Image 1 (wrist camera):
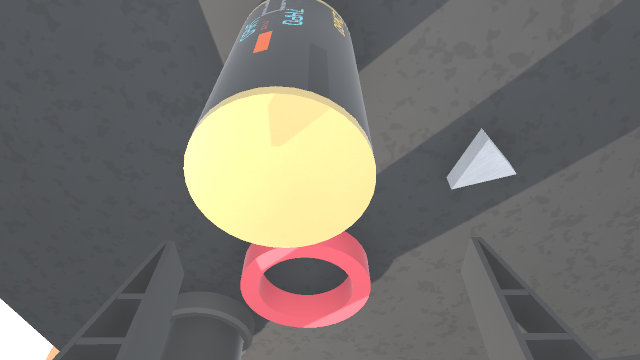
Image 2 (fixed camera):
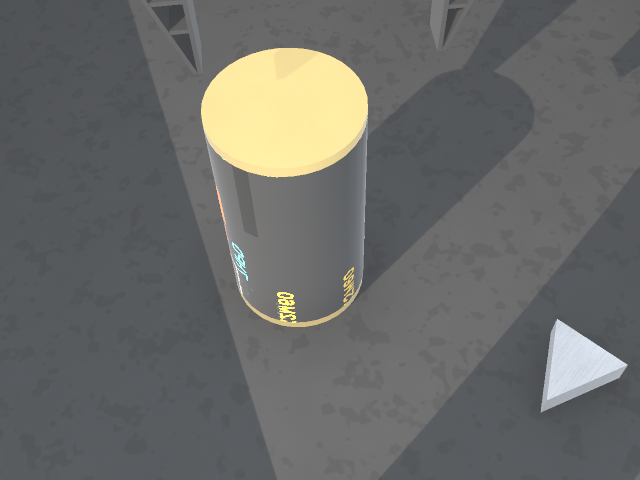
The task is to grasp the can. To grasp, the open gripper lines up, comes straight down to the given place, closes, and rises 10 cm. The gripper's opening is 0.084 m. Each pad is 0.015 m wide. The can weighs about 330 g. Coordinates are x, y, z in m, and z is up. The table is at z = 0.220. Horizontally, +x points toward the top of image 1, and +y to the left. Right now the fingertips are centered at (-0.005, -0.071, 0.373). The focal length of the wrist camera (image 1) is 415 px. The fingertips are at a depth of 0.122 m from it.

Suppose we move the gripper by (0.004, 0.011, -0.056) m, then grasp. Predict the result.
It's held firmly, and lifts cleanly.

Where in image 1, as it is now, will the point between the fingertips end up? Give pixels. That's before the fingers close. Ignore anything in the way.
(294, 141)

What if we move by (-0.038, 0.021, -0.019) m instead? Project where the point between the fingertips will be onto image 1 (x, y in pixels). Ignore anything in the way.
(267, 286)
